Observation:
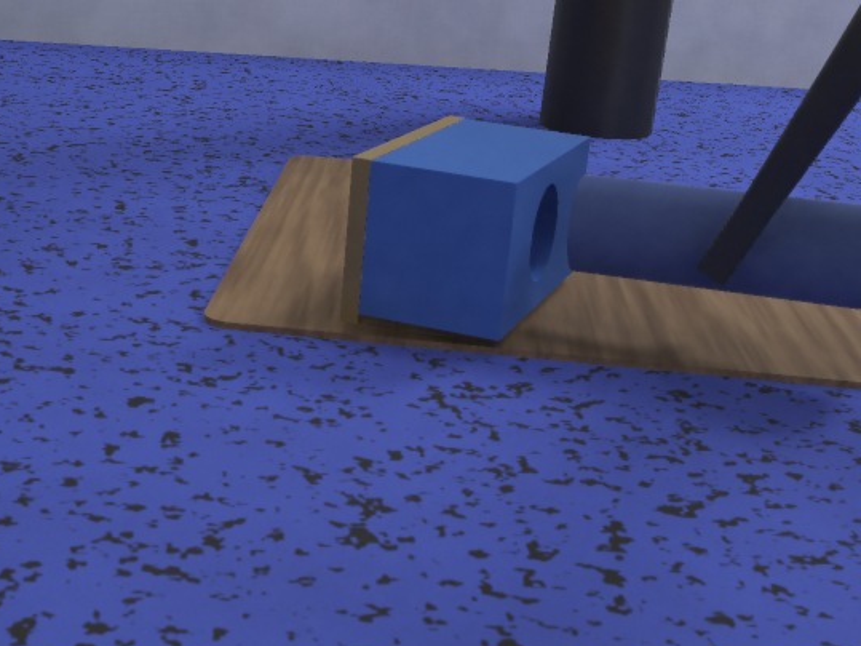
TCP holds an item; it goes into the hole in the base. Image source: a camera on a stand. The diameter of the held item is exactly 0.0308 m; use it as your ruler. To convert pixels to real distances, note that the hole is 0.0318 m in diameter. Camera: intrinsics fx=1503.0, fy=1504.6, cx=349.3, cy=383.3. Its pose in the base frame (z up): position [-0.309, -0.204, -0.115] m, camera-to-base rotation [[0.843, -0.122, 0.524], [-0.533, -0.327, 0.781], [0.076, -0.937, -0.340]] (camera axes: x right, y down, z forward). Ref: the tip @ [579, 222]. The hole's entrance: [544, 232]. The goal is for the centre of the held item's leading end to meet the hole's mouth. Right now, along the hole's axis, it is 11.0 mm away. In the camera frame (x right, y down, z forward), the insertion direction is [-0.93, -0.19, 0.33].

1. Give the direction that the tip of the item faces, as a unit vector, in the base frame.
[-0.58, 0.81, -0.04]

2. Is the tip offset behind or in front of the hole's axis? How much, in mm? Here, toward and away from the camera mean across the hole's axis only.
Unclear from this view: somewhere between 9.0 mm in front and 2.0 mm behind. A closer look or another angle would help.

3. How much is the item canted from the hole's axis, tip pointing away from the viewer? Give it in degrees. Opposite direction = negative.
+1

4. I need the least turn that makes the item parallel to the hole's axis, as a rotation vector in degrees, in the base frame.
[2, 1, 0]

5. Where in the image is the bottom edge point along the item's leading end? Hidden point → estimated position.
[572, 271]

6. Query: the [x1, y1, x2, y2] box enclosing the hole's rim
[529, 183, 557, 281]

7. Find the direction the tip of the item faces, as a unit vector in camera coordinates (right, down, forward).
[-0.93, -0.16, 0.34]

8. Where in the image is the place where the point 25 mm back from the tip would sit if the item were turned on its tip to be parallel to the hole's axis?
[657, 235]

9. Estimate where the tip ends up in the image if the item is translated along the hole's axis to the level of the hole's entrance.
[546, 217]

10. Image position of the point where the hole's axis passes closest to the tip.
[577, 238]
